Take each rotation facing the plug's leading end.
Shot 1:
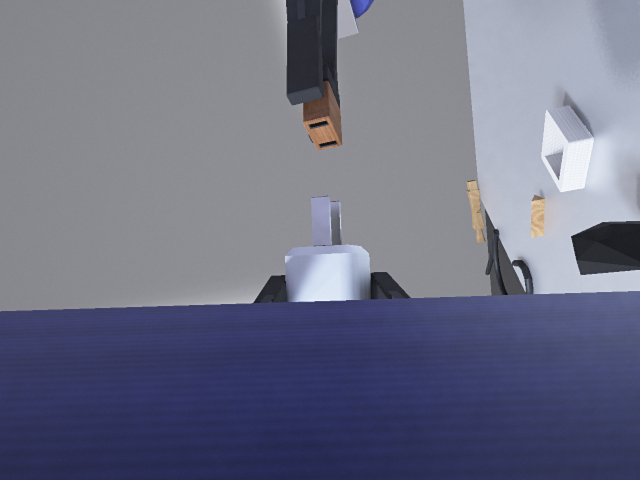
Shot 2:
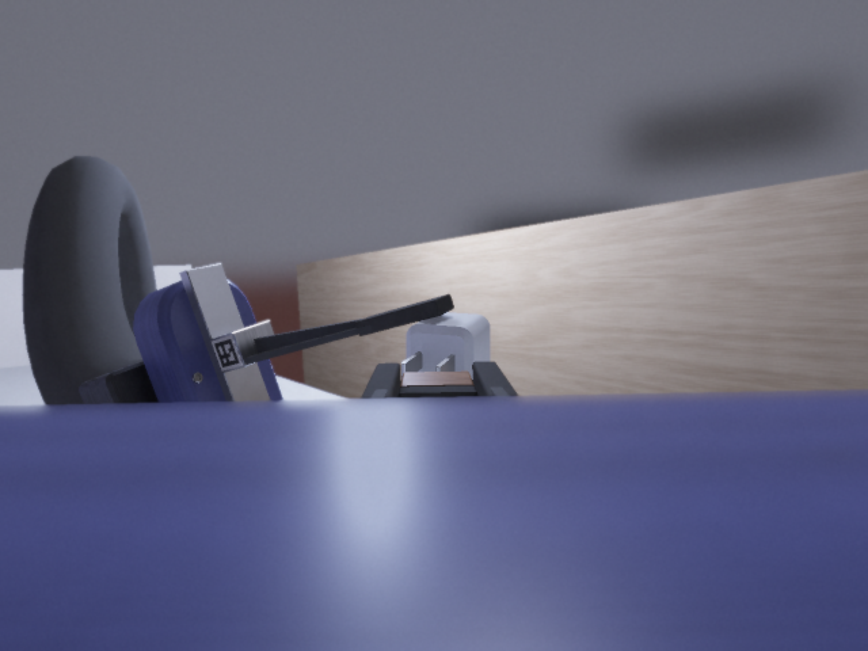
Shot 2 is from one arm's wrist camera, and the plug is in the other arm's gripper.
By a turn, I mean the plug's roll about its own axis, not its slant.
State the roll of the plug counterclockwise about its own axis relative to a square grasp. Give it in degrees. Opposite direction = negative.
-18
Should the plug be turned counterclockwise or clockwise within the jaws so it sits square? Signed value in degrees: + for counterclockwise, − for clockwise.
18
